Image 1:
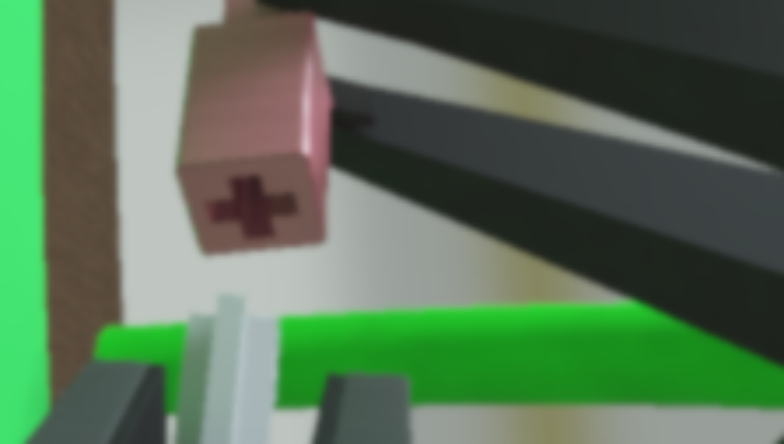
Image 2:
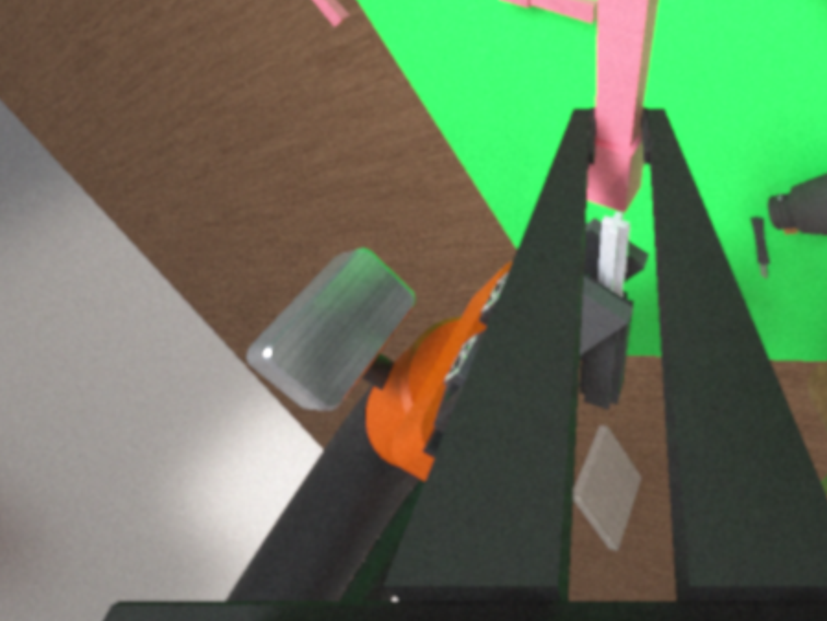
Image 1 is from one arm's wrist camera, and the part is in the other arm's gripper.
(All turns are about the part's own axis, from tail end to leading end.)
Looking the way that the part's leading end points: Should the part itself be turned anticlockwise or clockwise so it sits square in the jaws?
Anticlockwise
